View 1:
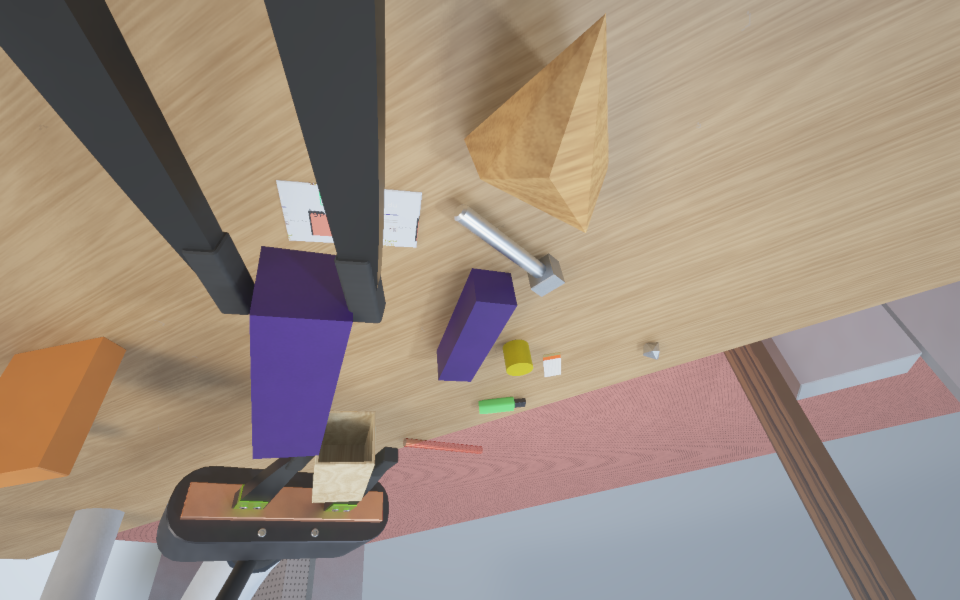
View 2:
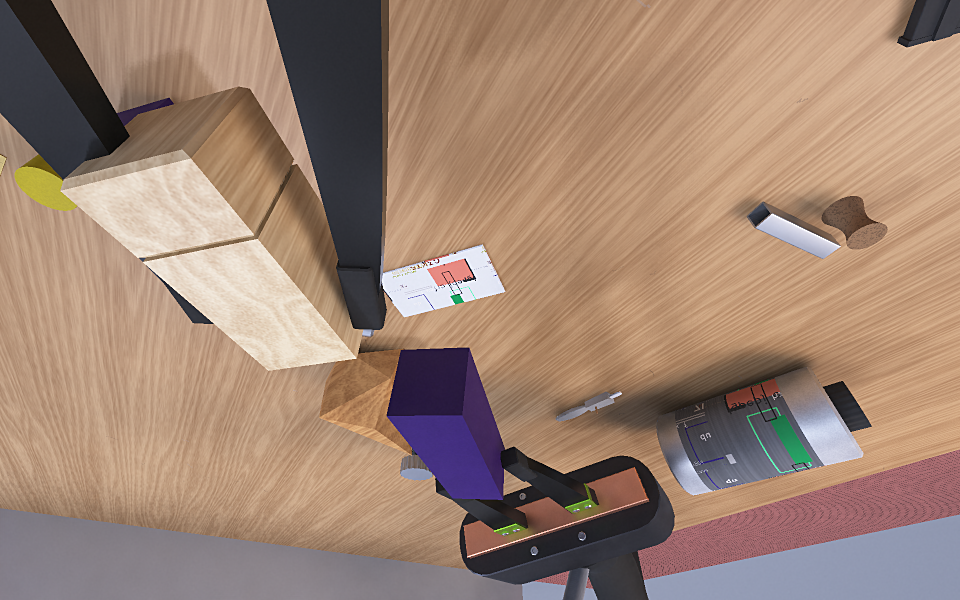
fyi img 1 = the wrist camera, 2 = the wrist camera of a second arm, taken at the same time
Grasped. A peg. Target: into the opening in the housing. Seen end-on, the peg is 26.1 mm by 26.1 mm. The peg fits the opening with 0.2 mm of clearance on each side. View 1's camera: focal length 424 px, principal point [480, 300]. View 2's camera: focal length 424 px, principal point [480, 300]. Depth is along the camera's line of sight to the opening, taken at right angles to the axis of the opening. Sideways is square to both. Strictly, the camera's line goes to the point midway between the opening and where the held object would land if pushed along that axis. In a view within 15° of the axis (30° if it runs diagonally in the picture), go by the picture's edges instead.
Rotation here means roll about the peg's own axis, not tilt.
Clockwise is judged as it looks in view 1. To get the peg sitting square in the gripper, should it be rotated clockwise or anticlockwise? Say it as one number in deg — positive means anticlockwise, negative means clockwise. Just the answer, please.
-14

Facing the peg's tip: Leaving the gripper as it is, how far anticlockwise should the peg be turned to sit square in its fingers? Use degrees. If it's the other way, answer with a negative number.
14

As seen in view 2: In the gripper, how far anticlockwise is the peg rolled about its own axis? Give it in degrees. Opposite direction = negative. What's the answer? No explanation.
-14
